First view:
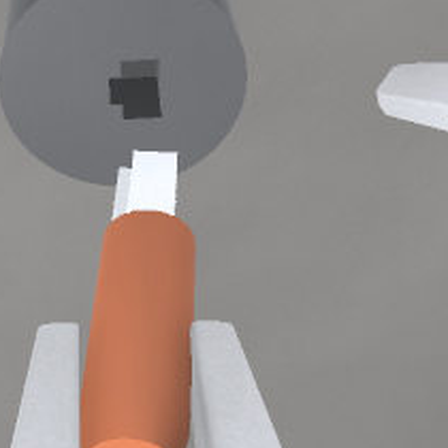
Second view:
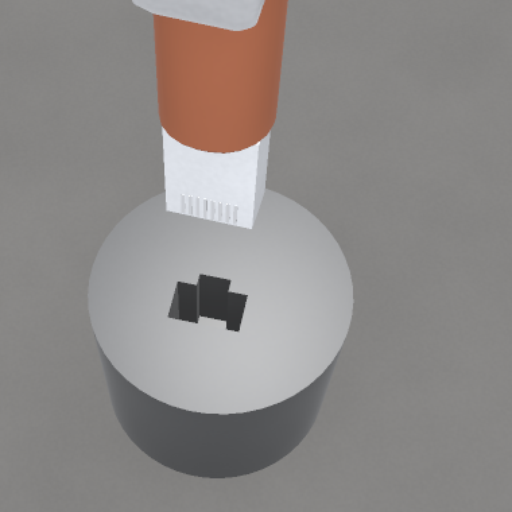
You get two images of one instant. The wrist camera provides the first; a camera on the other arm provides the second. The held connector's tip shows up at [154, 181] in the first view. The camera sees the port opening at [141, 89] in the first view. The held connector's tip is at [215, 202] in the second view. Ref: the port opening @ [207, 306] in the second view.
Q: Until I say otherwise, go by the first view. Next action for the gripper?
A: Swing the held connector's back end 6.7° right, pivoting on its leading end. Turn it 3.2° counterclockwise, as seen from its back end. Shift the held connector 0.6 mm left and 0.9 mm to the far side. Then push it straight in.
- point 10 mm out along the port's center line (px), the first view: [144, 119]
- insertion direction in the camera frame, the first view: [-0.01, -0.52, 0.85]
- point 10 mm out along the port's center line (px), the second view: [208, 274]
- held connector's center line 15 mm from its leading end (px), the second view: [217, 113]
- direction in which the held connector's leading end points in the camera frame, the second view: [0.03, 0.48, 0.88]
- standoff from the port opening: 29.8 mm
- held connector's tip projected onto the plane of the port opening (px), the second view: [212, 310]
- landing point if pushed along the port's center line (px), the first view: [144, 85]
